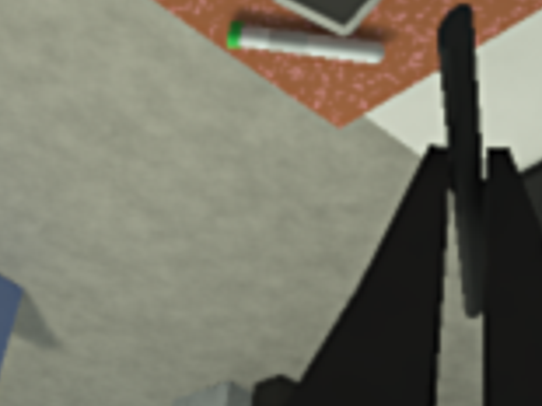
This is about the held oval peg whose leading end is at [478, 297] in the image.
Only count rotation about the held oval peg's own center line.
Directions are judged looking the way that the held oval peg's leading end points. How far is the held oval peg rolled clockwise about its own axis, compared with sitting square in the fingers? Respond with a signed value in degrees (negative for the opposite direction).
15
